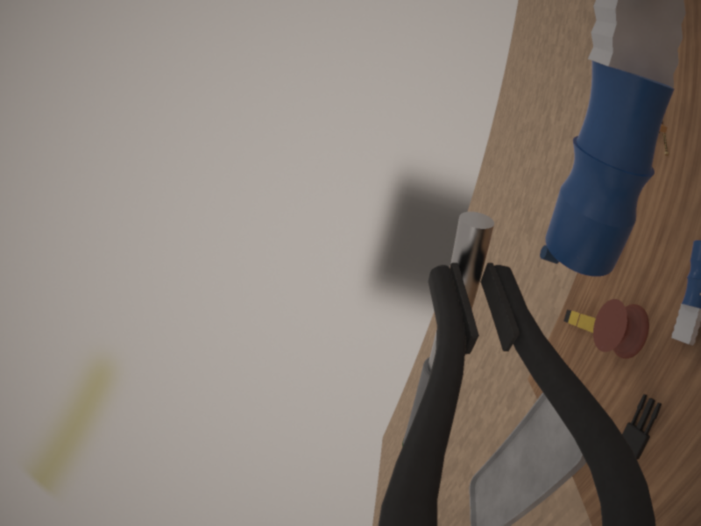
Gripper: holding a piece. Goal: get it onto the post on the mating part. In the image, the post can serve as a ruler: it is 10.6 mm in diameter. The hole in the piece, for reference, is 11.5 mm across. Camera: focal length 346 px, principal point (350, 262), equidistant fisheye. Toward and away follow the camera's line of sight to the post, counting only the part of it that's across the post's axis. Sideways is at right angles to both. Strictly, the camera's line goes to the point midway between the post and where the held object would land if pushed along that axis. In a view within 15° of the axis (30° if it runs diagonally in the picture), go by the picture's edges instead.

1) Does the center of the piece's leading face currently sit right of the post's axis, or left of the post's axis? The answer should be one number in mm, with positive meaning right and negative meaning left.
32
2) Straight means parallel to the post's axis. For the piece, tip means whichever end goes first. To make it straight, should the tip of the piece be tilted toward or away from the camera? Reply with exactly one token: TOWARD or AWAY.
TOWARD
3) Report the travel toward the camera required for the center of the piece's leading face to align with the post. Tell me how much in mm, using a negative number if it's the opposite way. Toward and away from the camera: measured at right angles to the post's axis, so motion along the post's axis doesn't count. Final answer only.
-1
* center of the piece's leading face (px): (580, 250)
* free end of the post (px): (476, 219)
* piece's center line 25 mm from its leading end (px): (610, 168)
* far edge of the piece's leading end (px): (581, 230)
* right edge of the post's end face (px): (493, 225)
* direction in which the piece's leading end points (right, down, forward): [0.05, 0.76, 0.65]
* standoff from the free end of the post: 1 mm
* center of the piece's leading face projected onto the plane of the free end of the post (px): (578, 254)
